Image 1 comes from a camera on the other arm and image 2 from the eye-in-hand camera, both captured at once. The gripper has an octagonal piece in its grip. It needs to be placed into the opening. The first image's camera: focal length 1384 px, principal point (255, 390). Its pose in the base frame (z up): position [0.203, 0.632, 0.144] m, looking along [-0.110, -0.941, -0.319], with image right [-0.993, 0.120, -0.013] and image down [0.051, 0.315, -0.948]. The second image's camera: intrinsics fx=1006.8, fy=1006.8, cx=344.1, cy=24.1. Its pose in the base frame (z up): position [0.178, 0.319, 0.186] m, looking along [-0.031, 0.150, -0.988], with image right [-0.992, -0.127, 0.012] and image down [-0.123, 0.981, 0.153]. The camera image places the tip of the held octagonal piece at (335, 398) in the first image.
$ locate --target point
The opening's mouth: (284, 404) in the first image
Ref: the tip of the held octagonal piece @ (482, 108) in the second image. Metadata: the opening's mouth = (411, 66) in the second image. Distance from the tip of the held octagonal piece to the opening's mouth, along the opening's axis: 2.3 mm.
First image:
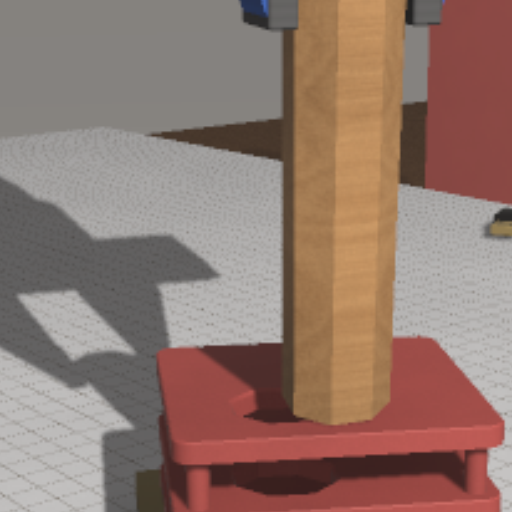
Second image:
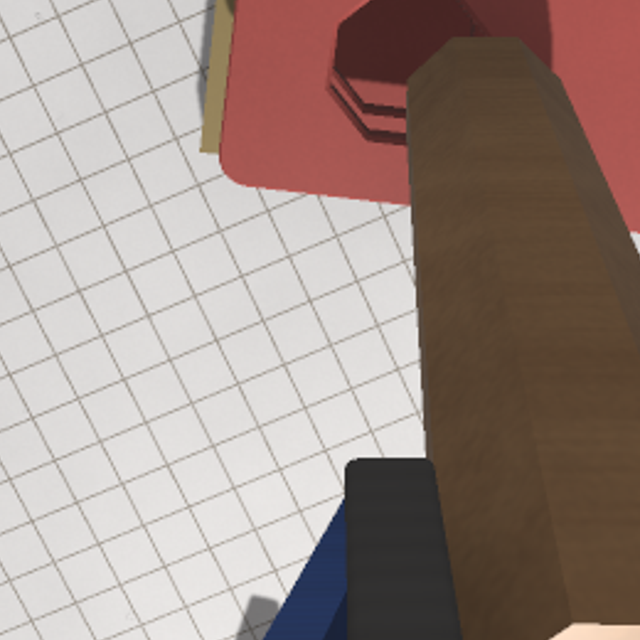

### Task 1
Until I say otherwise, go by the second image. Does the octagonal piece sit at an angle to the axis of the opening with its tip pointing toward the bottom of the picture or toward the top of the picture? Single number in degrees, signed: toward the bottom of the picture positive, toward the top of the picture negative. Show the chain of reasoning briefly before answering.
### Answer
Tip at (482, 108)
50 mm back along its center line: (533, 319)
If it were straight, that would be at (560, 233)
The difference has a component of 89.4 px toward the bottom of the picture
At about 9.98 px/mm, that's 89.4 / 9.98 = 9.0 mm
Its tail end leans asin(9.0 / 50) = 10° that way, so its tip points toward the top of the picture
Final answer: -10
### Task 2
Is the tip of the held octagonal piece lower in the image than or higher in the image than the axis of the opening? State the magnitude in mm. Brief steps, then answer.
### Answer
Tip at (482, 108), opening at (411, 66)
Gap along the axis ≈ 2.3 mm
Pushed straight in, it lands at (480, 104)
Its miss has a component of 38.7 px toward the bottom of the picture
Scale that way ≈ 6.75 px/mm
Offset = 38.7 / 6.75 = 5.7 mm
Final answer: lower, 5.7 mm
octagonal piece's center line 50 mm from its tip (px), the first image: (339, 182)
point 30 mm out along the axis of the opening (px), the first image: (283, 272)
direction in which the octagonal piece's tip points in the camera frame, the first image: [0.01, 0.87, 0.49]
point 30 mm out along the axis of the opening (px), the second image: (431, 116)
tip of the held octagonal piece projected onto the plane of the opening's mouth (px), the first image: (335, 408)
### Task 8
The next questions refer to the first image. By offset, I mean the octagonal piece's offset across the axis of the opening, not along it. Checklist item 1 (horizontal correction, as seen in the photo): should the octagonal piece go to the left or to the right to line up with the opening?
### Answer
Left
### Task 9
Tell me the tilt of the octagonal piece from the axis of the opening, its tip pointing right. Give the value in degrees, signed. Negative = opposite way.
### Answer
0
